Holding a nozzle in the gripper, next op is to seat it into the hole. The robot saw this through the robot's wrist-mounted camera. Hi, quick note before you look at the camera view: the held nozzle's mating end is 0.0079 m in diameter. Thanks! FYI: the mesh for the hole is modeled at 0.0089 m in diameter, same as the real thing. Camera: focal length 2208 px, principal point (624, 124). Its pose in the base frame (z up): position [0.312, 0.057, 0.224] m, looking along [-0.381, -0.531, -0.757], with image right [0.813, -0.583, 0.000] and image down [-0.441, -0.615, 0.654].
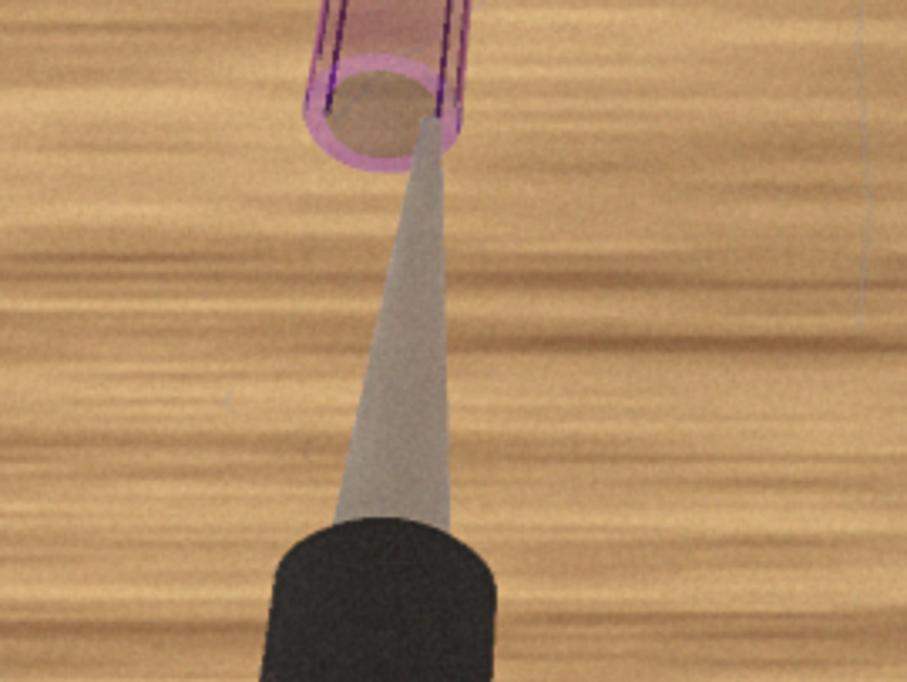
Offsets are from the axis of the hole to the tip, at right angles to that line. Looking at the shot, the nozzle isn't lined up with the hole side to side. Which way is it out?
Right
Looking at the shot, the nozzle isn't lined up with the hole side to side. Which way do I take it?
Left
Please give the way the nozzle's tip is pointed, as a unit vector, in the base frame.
[0.00, 0.00, -1.00]
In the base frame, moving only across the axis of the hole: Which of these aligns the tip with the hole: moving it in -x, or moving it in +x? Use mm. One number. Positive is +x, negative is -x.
-3.5
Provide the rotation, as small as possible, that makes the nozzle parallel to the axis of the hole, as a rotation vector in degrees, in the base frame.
[0, 0, 0]
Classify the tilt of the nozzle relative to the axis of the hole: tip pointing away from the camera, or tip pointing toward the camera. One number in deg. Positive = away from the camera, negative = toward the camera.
0
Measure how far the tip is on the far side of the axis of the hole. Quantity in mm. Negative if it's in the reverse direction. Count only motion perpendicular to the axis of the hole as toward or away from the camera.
-1.3
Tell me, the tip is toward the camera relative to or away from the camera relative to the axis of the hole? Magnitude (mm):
1.3 mm toward
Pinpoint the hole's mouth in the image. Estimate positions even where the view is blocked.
(382, 115)
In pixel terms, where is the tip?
(431, 123)
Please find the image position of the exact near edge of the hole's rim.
(387, 71)
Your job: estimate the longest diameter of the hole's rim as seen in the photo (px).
116
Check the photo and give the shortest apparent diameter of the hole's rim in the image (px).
87
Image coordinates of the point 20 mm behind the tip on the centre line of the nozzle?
(412, 313)
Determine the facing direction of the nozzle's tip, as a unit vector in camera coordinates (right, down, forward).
[0.00, -0.65, 0.76]
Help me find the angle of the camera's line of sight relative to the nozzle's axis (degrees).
41
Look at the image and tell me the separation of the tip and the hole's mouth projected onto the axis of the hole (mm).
1.8
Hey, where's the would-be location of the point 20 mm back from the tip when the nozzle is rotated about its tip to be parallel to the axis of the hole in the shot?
(411, 313)
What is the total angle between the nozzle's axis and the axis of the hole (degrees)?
0
